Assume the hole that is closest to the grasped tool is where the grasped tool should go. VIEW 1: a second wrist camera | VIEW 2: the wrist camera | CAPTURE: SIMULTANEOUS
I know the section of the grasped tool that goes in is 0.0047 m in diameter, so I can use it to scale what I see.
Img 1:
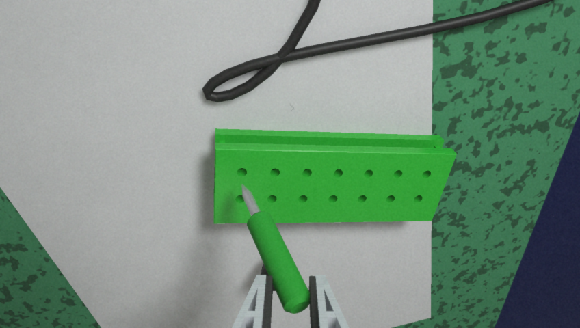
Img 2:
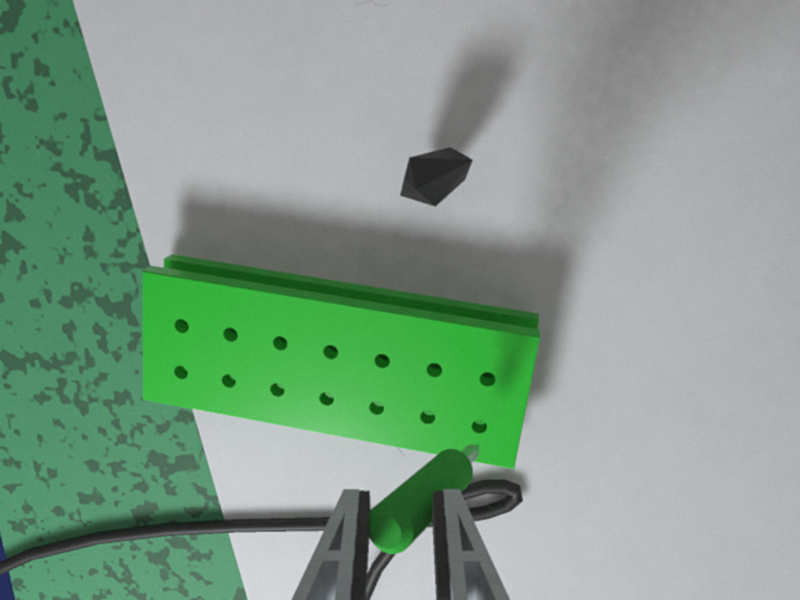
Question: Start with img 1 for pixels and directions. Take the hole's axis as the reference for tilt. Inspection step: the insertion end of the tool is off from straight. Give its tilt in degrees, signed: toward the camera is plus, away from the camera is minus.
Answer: 12°
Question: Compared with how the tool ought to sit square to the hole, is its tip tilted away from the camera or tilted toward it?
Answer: Toward it
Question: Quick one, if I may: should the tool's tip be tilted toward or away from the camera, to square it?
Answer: Away
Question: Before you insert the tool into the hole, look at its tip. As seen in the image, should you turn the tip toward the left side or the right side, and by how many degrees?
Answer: The right side, 14 degrees
